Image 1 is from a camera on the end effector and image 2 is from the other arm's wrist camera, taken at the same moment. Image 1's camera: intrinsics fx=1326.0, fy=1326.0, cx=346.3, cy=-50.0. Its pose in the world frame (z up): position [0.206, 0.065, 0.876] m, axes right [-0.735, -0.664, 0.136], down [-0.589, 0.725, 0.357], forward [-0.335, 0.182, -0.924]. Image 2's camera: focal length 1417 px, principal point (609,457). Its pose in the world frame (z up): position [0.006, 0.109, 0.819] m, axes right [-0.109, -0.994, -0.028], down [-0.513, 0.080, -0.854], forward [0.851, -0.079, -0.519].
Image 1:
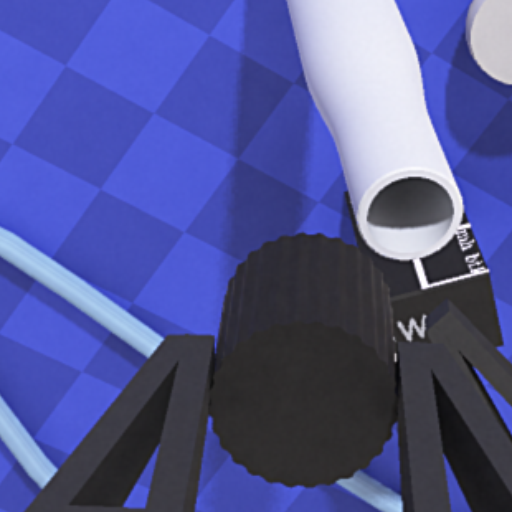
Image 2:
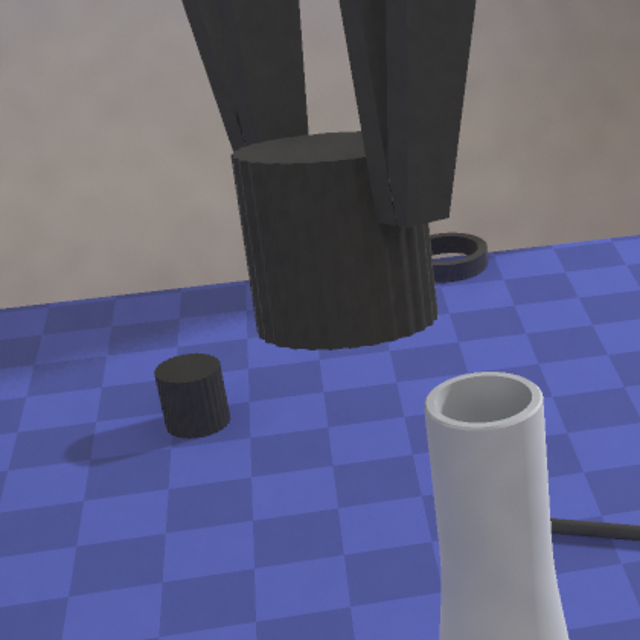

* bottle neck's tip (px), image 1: (410,215)
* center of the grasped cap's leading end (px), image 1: (307,308)
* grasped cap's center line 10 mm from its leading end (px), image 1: (305,360)
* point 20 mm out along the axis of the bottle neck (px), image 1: (447,325)
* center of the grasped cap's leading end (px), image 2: (348,323)
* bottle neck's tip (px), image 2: (483,398)
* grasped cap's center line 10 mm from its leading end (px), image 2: (336,226)
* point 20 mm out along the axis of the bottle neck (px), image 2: (467,213)
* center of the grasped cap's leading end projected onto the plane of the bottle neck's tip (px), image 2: (357,384)
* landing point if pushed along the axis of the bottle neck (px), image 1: (300,270)
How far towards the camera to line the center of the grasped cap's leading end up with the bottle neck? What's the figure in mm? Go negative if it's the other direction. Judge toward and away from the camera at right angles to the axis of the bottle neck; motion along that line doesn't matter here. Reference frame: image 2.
5.8
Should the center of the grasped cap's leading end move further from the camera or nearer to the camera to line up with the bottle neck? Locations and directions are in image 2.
nearer
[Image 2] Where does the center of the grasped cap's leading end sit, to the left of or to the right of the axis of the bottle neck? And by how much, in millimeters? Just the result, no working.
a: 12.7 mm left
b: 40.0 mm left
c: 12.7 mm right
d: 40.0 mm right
a
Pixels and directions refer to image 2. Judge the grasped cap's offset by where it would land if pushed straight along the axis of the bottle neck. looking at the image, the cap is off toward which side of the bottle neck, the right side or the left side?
the left side
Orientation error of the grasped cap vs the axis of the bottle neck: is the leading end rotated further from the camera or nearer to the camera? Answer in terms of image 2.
nearer
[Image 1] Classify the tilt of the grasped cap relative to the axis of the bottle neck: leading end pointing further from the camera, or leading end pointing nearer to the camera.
further
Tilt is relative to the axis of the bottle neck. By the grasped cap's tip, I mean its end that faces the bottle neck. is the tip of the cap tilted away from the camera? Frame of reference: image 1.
yes
